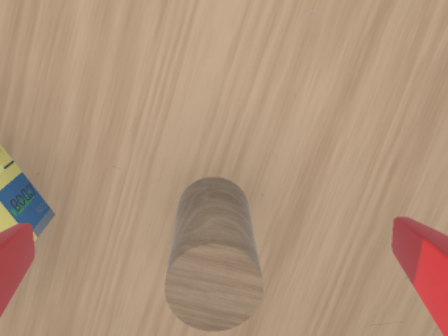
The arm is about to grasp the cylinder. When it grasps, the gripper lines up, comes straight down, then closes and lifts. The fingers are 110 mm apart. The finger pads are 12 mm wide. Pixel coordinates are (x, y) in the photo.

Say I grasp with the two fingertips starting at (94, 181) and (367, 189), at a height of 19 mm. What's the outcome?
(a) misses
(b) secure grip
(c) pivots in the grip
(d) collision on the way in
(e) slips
e
